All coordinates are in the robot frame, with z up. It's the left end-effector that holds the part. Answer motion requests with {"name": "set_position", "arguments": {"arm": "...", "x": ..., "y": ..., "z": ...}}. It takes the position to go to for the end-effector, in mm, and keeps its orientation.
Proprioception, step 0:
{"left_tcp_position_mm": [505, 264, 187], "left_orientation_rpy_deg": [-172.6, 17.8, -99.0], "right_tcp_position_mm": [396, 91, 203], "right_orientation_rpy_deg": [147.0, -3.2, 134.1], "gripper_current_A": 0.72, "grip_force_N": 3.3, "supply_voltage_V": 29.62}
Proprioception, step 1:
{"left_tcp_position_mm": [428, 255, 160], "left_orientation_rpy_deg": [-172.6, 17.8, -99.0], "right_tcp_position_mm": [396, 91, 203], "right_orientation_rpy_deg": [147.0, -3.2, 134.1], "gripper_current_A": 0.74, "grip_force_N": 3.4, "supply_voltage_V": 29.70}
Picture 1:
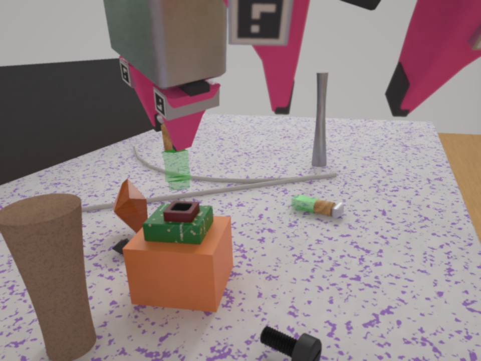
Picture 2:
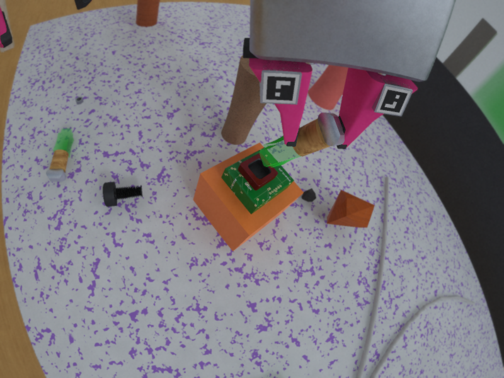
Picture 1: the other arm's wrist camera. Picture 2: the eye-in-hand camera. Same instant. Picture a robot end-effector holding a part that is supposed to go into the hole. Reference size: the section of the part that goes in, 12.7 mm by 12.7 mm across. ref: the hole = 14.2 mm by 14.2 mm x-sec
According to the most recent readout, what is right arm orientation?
[147.0, -3.2, 134.1]
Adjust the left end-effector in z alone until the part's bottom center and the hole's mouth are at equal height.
{"name": "set_position", "arguments": {"arm": "left", "x": 428, "y": 255, "z": 145}}
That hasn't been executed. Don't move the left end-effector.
{"name": "set_position", "arguments": {"arm": "left", "x": 428, "y": 255, "z": 160}}
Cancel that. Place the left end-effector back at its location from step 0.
{"name": "set_position", "arguments": {"arm": "left", "x": 505, "y": 264, "z": 187}}
